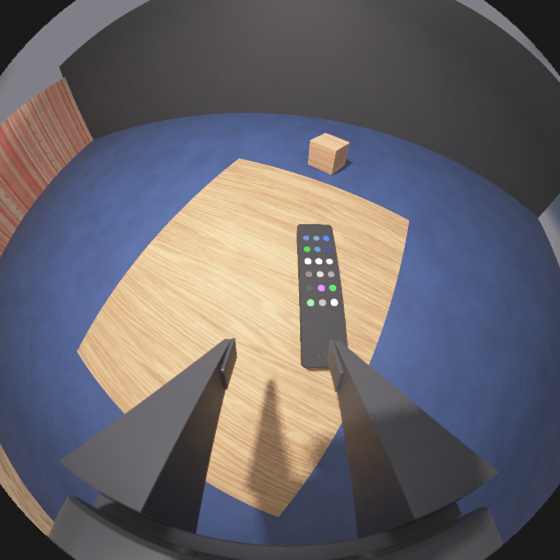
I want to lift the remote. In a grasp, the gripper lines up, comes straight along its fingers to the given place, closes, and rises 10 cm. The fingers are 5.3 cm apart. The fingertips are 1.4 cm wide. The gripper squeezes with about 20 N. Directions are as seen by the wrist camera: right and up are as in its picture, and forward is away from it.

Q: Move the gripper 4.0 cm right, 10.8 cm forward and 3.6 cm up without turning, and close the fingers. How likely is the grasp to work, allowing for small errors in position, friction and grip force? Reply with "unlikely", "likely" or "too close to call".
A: likely

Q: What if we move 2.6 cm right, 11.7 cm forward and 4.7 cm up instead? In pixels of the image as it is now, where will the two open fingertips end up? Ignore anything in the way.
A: (280, 272) and (328, 273)

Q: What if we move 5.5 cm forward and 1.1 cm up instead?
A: (249, 314) and (314, 315)

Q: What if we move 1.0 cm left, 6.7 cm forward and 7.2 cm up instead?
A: (240, 242) and (300, 243)

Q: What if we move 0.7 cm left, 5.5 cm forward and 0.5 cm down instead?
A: (241, 332) and (305, 334)

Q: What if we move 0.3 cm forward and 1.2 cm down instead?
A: (238, 365) and (326, 366)

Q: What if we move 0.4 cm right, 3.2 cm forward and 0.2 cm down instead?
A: (250, 336) and (323, 337)

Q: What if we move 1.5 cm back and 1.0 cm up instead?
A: (229, 337) and (335, 339)

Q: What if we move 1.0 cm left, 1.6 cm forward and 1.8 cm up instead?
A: (226, 313) and (308, 315)
